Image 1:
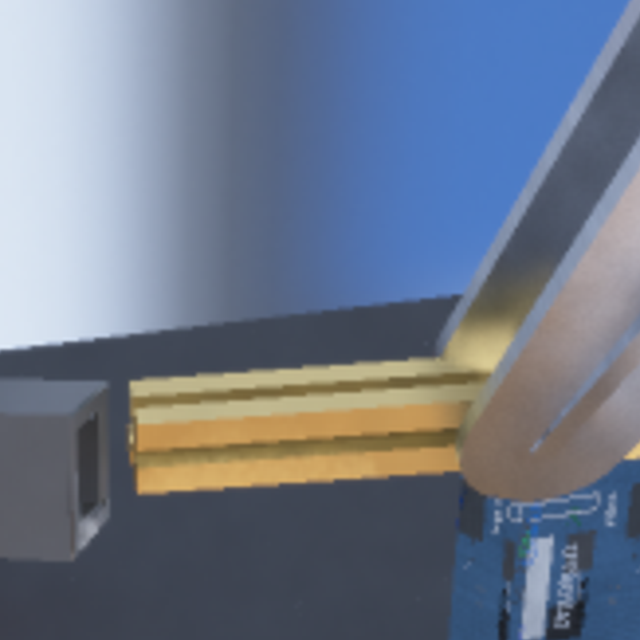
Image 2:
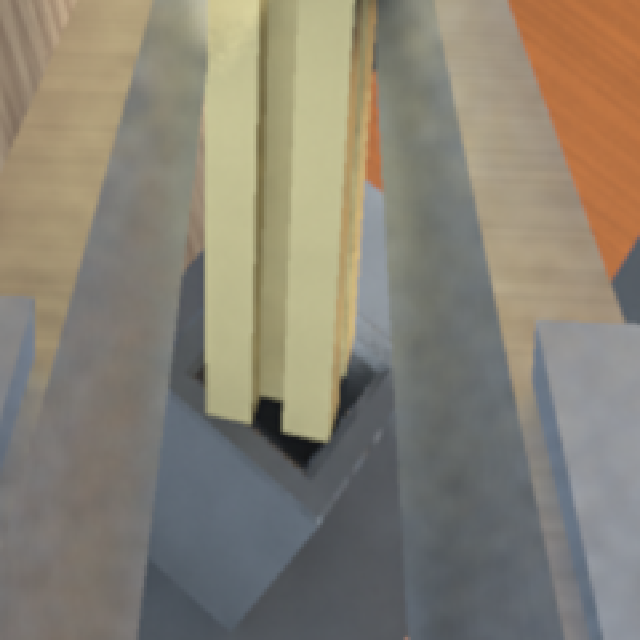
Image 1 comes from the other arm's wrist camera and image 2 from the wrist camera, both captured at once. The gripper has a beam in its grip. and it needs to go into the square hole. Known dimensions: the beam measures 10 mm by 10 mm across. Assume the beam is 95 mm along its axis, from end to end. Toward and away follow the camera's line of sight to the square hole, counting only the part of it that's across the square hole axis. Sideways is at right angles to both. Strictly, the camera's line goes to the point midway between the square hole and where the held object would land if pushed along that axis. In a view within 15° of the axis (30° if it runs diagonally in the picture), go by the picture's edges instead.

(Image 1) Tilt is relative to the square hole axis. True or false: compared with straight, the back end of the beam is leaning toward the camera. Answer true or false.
false
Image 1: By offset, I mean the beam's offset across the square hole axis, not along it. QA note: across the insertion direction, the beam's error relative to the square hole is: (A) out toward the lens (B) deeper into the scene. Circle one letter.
A
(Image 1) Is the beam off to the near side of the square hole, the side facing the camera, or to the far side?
near
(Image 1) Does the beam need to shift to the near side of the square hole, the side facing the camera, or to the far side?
far
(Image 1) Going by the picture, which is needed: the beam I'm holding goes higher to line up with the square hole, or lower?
lower
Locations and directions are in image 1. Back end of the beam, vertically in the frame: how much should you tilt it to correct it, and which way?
6.1°, down
